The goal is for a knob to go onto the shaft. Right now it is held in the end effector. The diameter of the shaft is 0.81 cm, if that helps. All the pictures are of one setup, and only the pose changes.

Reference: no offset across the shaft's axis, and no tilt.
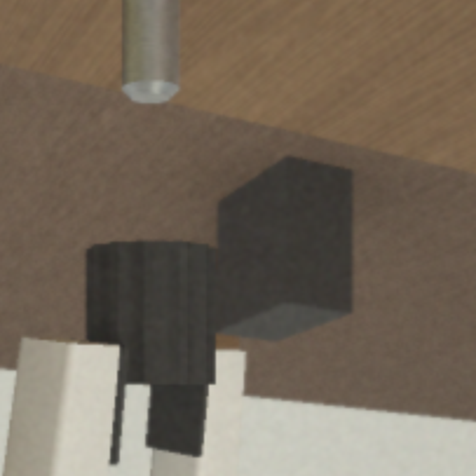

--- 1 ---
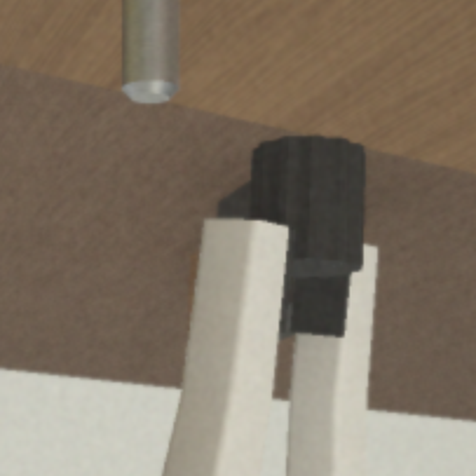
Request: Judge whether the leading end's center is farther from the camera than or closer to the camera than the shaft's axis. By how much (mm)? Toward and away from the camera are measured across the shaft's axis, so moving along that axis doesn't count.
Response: 25 mm farther

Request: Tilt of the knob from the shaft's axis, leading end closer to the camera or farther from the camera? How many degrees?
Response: 4° farther

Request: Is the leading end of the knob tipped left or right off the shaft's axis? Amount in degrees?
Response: 2° right

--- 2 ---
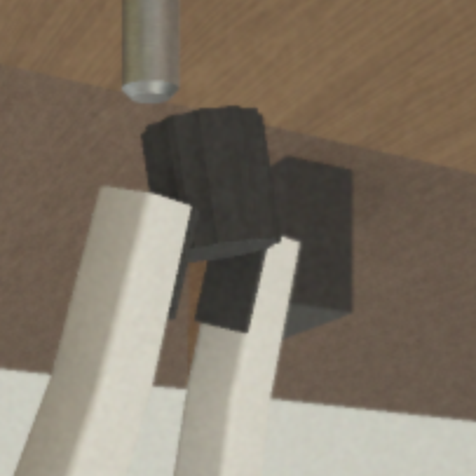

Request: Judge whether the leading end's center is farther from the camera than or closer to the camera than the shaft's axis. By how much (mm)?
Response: 9 mm farther

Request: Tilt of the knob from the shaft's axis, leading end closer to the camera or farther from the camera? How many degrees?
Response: 1° farther

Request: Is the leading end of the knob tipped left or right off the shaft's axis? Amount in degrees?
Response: 9° left

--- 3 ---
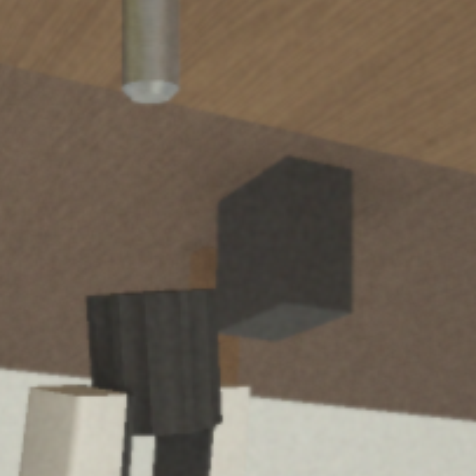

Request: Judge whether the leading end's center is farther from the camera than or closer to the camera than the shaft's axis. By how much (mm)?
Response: 0 mm

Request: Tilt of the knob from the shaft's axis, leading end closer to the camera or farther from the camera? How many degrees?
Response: 6° closer

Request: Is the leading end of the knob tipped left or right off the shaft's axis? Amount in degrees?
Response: 3° left

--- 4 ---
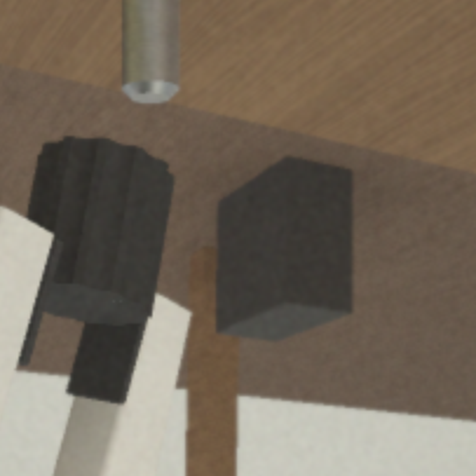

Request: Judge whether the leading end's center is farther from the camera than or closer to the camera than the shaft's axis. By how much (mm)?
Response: 8 mm closer

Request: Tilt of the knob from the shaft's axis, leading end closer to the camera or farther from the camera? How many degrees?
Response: 11° farther

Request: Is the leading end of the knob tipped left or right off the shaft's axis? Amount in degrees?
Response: 10° right

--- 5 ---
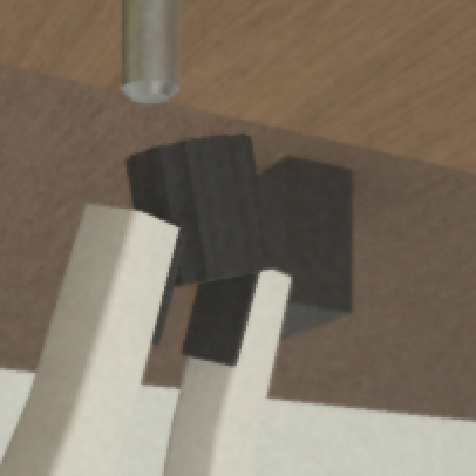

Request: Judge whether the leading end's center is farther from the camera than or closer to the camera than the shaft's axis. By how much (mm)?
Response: 3 mm farther

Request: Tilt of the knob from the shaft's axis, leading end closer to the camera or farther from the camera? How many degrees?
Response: 4° closer

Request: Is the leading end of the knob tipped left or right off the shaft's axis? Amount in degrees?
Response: 10° left
